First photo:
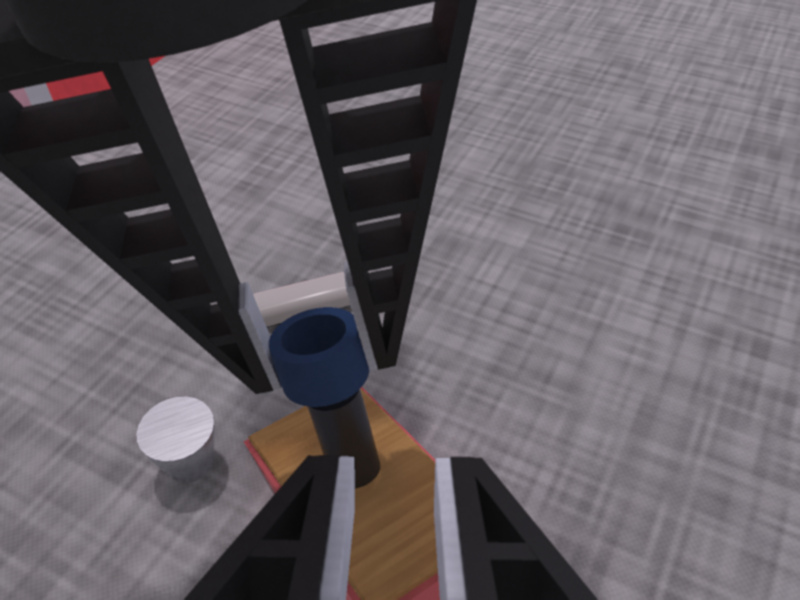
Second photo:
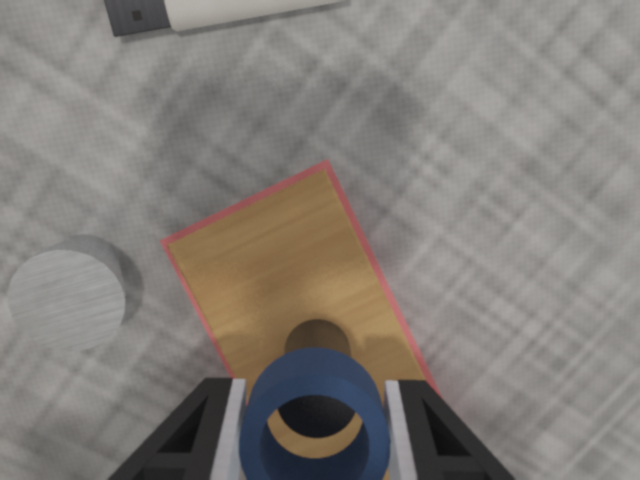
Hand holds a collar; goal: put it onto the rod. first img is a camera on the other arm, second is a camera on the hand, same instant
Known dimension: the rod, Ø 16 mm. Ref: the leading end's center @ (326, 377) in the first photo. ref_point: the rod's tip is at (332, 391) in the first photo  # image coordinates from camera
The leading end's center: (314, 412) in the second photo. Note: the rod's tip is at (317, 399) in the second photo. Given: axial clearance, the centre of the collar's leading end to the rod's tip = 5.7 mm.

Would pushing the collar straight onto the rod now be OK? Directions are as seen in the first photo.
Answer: Yes. It's lined up and straight, so push it straight on.
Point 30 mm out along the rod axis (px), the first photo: (306, 306)
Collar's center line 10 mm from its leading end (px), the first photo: (318, 349)
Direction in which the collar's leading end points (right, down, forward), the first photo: [0.17, 0.82, 0.55]
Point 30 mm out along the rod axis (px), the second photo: (316, 472)
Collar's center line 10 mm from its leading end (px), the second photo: (314, 434)
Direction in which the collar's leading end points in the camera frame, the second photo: [-0.01, -0.13, 0.99]
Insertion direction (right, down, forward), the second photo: [0.00, -0.13, 0.99]
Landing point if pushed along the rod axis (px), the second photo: (315, 400)
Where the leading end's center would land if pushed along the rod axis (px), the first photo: (330, 392)
